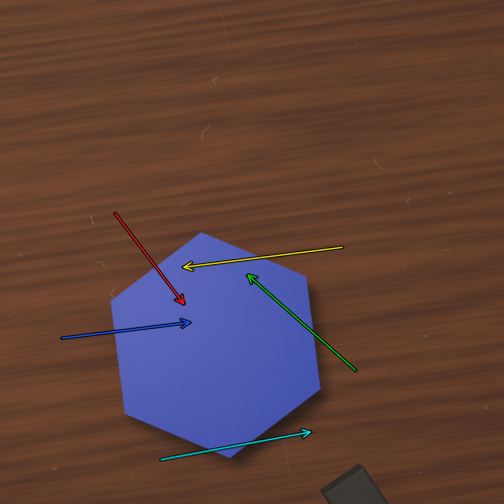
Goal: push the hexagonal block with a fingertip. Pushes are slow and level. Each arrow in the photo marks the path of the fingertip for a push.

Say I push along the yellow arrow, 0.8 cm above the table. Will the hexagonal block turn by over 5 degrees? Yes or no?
Yes
